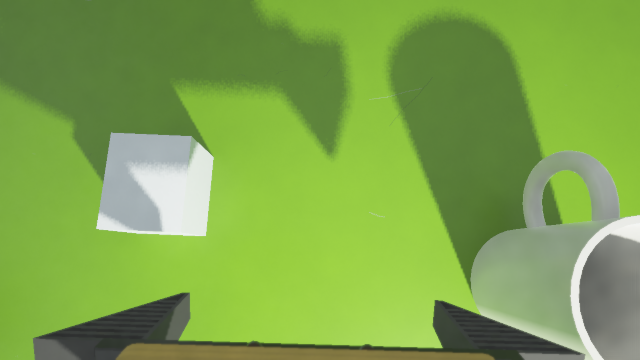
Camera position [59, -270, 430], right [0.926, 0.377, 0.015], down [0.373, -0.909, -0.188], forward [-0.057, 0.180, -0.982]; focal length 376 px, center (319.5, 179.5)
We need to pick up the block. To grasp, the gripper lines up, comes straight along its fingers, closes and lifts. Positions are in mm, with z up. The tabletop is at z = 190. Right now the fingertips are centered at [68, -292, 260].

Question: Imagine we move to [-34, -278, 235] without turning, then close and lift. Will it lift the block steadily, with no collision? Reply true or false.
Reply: true

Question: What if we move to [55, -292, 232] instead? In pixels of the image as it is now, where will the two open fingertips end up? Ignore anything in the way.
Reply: [186, 287] and [392, 294]

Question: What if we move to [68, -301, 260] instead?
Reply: [180, 326] and [426, 333]

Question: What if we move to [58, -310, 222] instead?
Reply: [182, 321] and [382, 327]

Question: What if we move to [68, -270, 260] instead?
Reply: [212, 256] and [450, 263]

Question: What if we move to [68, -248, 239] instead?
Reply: [242, 214] and [449, 220]

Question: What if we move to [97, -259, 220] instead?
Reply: [288, 256] and [479, 262]

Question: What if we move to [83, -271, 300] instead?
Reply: [220, 276] and [532, 285]

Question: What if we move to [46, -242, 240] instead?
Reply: [207, 187] and [411, 194]
